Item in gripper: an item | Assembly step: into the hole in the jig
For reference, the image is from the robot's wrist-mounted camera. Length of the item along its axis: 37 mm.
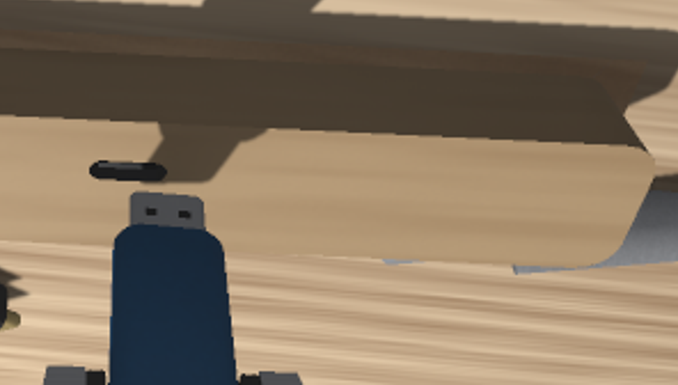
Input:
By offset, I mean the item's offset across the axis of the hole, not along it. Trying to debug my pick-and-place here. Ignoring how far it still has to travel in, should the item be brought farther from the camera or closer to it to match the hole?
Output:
Closer

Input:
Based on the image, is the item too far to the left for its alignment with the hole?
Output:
No

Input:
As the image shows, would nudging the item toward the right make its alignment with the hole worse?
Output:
Yes

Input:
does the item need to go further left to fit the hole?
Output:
yes

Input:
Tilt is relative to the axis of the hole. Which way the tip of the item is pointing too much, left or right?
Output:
It points too much to the right.

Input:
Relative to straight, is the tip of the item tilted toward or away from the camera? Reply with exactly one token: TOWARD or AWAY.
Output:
AWAY

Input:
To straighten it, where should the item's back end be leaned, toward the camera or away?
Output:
It should be leaned away from the camera.
